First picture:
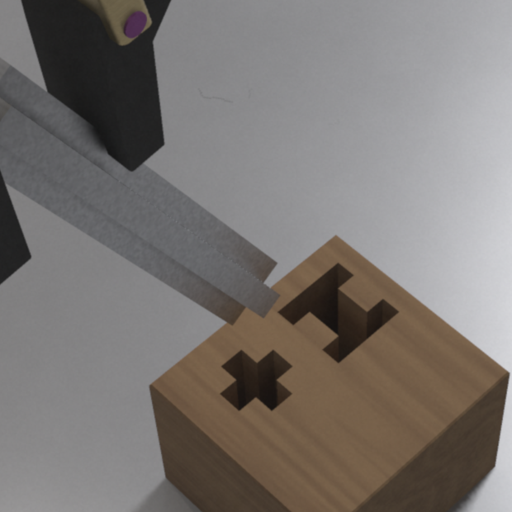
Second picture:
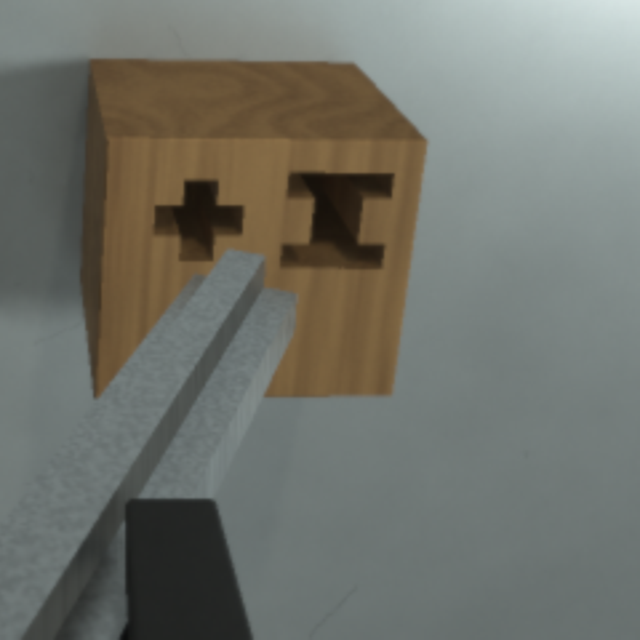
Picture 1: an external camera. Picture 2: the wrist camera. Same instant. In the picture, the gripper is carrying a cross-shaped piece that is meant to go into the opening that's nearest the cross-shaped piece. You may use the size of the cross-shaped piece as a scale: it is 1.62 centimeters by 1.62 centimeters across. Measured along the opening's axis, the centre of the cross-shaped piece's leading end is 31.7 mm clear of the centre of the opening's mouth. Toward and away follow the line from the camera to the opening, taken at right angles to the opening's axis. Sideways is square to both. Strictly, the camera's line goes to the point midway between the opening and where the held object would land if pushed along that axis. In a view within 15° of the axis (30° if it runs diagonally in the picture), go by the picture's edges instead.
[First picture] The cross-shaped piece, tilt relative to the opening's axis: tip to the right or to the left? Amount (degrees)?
Right, 24°
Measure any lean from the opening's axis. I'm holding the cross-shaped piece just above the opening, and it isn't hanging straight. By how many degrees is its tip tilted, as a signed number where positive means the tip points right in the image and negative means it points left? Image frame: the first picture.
24°
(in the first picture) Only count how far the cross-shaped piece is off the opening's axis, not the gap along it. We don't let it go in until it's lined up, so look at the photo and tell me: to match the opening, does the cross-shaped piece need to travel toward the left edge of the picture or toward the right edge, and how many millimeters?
Toward the right edge, 0.8 mm
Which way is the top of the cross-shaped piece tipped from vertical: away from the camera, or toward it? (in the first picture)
toward
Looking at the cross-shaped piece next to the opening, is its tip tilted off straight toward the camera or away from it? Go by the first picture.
Its tip is tilted off away from the camera.
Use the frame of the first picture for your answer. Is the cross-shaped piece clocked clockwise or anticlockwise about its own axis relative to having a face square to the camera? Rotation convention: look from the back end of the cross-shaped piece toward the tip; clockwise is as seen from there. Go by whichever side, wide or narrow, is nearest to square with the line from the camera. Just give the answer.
Clockwise
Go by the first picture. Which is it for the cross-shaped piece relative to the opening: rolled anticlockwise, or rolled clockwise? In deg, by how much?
Anticlockwise, 2°
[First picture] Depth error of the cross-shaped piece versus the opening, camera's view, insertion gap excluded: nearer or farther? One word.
farther
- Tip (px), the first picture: [245, 287]
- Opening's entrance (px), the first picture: [256, 380]
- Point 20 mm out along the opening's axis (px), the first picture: [252, 330]
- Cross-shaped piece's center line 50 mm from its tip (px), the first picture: [126, 205]
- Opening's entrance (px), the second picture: [198, 220]
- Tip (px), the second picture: [244, 301]
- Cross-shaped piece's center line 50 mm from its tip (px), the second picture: [131, 482]
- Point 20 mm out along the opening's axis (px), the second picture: [219, 278]
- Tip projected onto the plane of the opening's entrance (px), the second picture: [207, 206]
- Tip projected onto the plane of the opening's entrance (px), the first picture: [252, 368]
